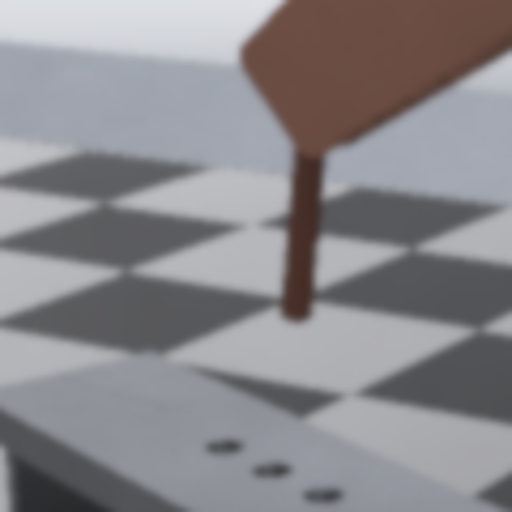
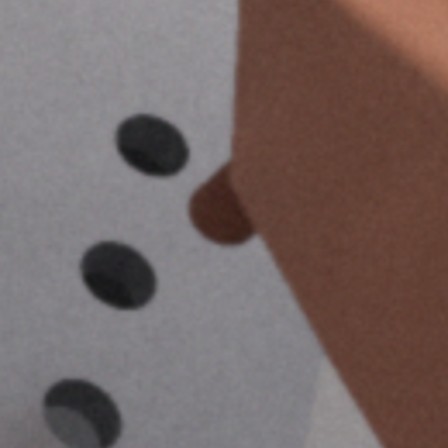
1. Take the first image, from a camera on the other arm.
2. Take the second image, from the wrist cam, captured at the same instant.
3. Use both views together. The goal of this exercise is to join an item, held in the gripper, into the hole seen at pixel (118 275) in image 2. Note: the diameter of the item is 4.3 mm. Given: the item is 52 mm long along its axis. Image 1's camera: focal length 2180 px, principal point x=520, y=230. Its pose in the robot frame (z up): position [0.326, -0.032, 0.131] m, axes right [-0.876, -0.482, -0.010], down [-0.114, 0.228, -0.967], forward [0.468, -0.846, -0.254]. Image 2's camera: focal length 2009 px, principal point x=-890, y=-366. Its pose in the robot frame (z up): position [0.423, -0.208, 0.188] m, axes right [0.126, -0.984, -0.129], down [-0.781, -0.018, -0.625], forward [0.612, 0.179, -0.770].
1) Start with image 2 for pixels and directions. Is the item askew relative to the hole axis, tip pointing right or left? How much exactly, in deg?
Can't tell exactly from this view: probably between 10° left and 19° right. I'd look again from closer, or from another side.

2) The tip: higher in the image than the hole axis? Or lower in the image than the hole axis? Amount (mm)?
lower, 4 mm

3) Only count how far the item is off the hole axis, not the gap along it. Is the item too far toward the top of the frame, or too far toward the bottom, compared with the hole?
Too far toward the bottom

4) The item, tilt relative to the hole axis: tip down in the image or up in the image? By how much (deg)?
Can't tell exactly from this view: probably between 26° up and 3° down. A closer look or another angle would help.
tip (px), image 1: x=295, y=317
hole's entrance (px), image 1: x=272, y=470
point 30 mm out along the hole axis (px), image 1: x=263, y=256
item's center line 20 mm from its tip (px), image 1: x=307, y=175
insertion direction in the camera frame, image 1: [0.01, 0.97, 0.25]
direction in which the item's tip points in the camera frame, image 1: [-0.12, 0.93, 0.36]
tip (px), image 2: x=221, y=215
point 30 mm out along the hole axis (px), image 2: x=234, y=104
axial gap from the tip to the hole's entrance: 22 mm
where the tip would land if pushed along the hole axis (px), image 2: x=136, y=330
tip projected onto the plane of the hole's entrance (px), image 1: x=301, y=474

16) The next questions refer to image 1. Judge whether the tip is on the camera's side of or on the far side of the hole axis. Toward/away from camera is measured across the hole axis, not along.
camera's side

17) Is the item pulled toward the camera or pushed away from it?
pulled

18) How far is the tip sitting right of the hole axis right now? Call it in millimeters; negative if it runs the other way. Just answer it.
4
